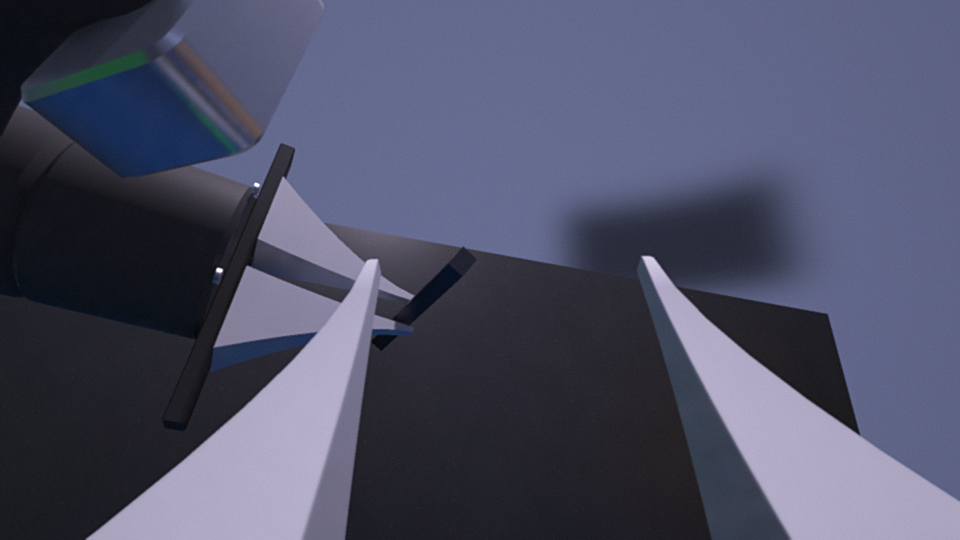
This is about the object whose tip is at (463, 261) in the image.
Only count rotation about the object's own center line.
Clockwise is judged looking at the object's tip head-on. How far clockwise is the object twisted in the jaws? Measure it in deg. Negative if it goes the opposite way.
28
